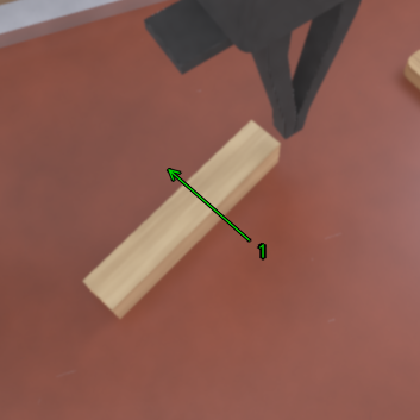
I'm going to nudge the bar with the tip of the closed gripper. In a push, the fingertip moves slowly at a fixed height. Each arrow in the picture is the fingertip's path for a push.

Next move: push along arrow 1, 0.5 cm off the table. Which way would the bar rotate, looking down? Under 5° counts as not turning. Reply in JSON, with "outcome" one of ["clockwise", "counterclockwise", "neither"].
{"outcome": "counterclockwise"}
